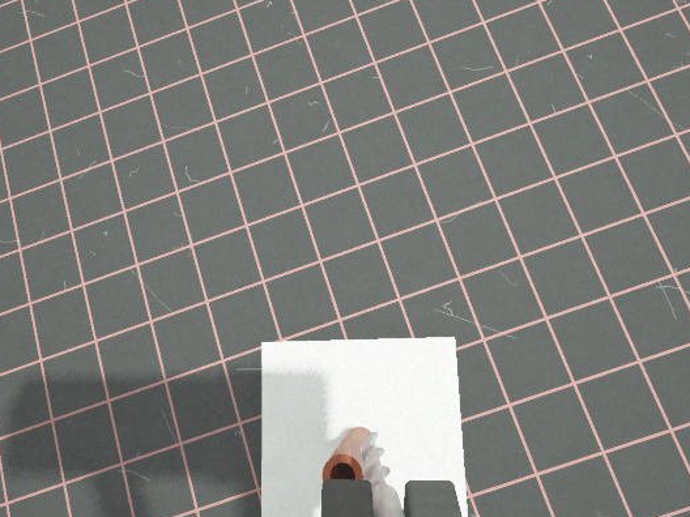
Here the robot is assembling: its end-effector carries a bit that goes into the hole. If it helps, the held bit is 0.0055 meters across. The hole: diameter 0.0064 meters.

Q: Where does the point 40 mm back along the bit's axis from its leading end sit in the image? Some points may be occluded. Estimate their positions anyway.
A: (383, 498)
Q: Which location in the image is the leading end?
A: (369, 440)
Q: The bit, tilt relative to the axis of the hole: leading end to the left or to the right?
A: left
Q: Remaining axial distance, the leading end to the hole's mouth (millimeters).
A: Can't tell exactly from nearly end-on: probably 0 to 9 mm. A look from the side would help.
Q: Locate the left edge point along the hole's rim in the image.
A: (329, 475)
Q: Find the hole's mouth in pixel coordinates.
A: (342, 476)
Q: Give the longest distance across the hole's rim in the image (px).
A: 27 px
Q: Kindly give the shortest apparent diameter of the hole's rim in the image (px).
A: 25 px
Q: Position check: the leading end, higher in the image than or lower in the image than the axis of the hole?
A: higher
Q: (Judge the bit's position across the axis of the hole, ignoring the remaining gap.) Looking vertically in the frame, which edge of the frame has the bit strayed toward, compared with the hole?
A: The top edge
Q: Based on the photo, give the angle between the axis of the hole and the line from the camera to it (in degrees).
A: 14°
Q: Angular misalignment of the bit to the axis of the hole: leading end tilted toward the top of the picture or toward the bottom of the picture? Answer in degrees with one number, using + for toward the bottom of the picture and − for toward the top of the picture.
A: -5
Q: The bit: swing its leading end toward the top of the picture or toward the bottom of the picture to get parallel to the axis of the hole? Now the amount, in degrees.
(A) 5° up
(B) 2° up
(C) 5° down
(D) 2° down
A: C
